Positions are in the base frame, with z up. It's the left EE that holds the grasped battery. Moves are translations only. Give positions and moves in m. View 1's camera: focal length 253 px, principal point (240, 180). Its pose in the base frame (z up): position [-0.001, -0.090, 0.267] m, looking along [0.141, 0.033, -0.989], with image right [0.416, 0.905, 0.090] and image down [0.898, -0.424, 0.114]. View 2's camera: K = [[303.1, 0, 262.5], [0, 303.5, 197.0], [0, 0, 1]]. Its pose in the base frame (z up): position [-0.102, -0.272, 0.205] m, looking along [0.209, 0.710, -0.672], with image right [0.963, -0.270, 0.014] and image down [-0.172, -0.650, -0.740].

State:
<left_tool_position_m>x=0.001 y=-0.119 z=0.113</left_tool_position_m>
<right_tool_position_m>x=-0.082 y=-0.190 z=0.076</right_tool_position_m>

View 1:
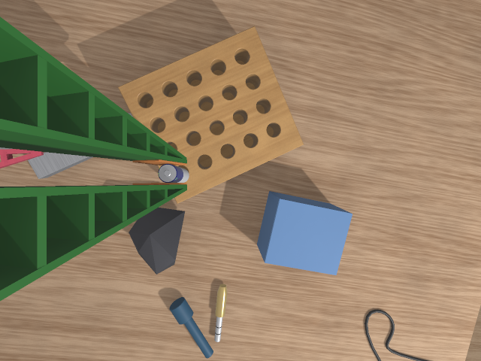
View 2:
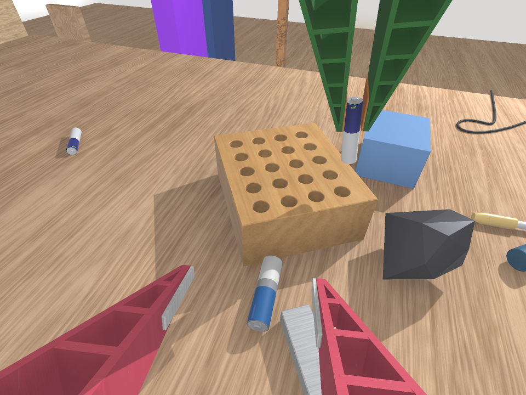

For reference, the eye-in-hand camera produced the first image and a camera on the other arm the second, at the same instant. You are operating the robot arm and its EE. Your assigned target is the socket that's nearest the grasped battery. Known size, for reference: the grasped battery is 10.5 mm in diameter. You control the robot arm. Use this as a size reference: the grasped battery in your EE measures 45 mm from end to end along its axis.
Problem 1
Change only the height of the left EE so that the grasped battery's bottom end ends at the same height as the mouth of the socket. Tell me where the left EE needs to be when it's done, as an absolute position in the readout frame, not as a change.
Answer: x=0.001 y=-0.119 z=0.087
